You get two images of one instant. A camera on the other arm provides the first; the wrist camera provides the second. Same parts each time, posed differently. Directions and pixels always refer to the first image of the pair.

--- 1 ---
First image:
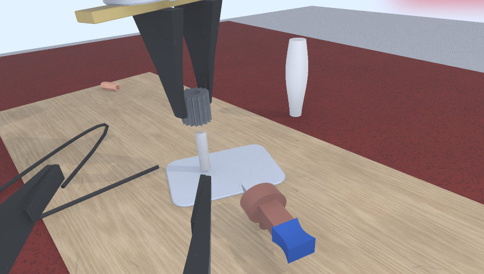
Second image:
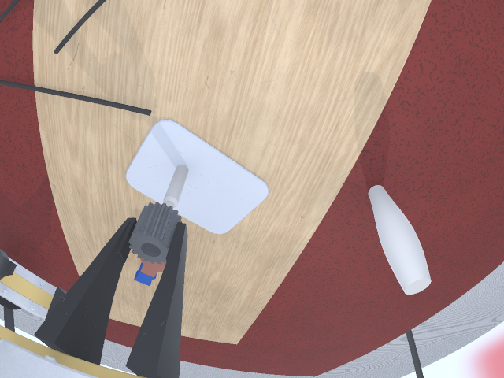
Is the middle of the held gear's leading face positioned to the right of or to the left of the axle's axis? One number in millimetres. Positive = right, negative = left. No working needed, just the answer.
-1.6
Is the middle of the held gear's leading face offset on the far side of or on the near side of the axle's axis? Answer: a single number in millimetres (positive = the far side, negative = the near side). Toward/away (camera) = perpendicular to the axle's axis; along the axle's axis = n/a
-1.0
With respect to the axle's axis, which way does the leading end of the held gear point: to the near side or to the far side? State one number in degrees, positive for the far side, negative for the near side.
0
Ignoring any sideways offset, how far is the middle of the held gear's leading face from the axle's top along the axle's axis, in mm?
11.9 mm

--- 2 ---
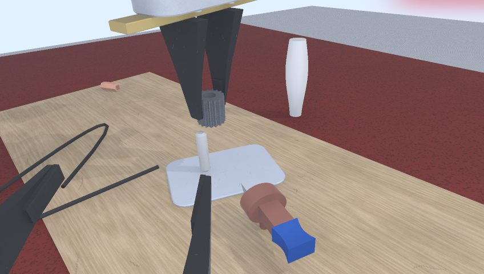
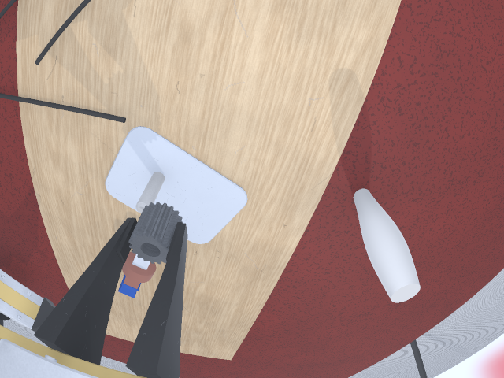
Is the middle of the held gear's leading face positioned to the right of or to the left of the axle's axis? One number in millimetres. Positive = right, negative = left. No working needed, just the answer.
10.2
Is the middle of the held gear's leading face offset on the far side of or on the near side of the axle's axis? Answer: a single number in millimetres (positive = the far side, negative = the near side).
9.7
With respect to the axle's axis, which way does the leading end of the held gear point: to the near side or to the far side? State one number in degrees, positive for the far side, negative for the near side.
4
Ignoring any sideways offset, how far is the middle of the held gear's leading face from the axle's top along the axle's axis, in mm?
4.8 mm

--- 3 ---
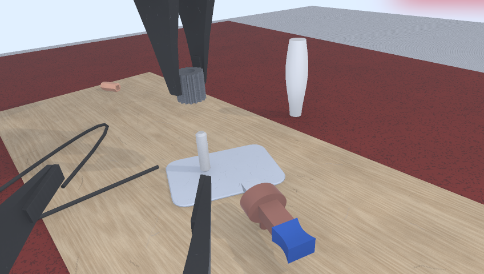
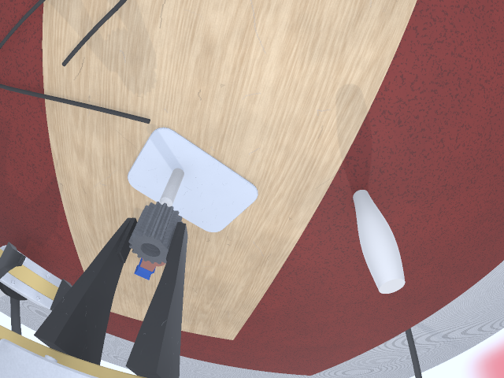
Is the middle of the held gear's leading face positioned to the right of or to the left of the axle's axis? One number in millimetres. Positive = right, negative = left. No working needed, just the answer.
-3.4
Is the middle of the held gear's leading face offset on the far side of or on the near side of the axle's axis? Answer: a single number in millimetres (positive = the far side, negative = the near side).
14.1
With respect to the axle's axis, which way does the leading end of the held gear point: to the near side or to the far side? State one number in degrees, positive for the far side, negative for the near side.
0
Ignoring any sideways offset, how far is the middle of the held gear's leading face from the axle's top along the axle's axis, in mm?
24.6 mm
